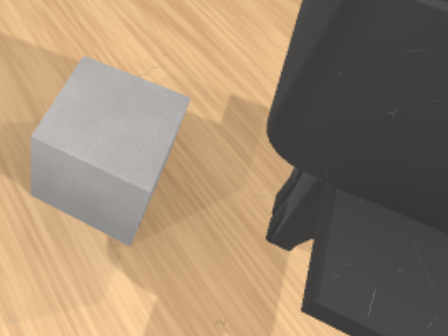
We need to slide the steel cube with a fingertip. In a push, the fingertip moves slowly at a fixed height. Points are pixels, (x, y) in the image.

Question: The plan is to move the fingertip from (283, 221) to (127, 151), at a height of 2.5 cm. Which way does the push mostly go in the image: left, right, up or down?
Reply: left

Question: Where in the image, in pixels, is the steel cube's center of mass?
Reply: (106, 149)

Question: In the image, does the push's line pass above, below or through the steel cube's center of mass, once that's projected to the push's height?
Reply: Through it

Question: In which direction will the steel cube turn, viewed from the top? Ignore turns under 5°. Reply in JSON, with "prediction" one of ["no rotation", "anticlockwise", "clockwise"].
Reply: {"prediction": "no rotation"}
